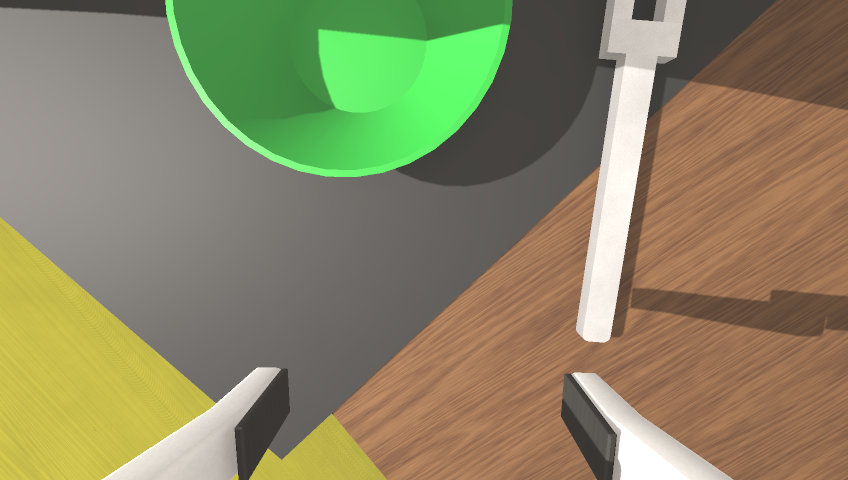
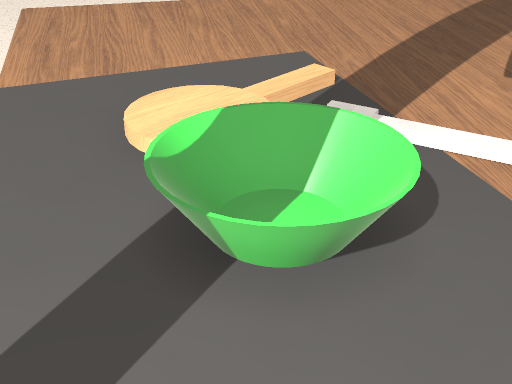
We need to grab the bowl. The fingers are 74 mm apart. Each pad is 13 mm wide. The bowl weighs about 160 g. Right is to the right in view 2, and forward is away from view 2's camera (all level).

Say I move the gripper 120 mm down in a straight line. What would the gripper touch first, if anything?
Nothing
